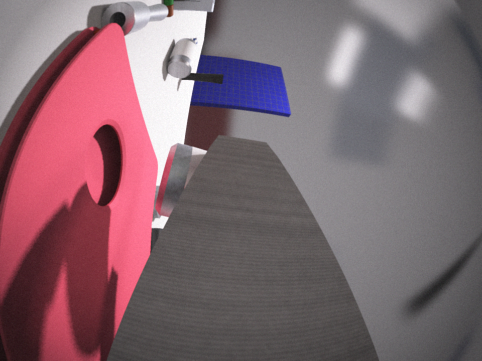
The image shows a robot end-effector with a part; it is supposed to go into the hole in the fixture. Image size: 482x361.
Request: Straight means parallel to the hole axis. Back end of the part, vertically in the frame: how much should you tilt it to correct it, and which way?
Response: 11.5°, up

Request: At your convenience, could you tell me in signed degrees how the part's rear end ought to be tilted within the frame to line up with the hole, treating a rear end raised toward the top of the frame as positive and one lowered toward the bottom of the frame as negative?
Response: +11.5°

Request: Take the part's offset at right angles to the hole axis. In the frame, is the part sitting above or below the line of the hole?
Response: Below

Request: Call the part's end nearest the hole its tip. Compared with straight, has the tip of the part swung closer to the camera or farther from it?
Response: closer

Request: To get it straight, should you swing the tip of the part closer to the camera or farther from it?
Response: farther
